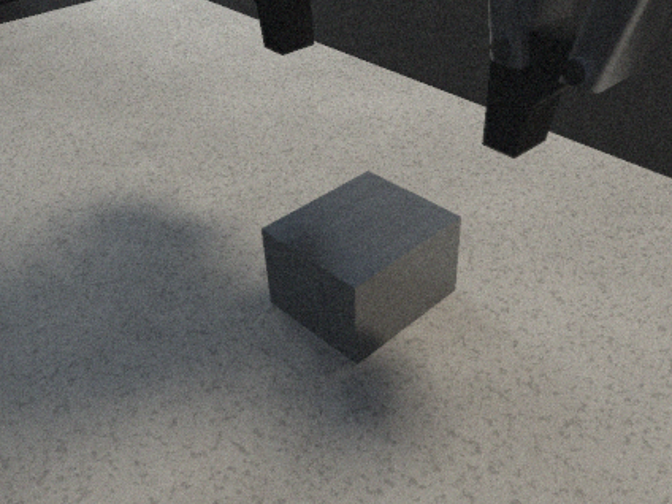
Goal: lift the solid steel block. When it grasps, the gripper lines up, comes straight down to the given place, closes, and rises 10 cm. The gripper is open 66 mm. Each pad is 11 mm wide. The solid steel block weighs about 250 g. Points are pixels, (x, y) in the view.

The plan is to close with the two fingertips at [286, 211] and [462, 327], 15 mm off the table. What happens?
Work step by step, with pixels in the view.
Way in: clear.
The fingers overlap it by 10 mm from their tips.
Width at the pads: 33 mm
Once gripped, the pads press on it head-on.
Weight: about 250 g
Center of mass: [363, 260], 2 mm horizontally from the middle of where it's gripped
The pads can hold that.
Answer: It's held firmly, and lifts cleanly.
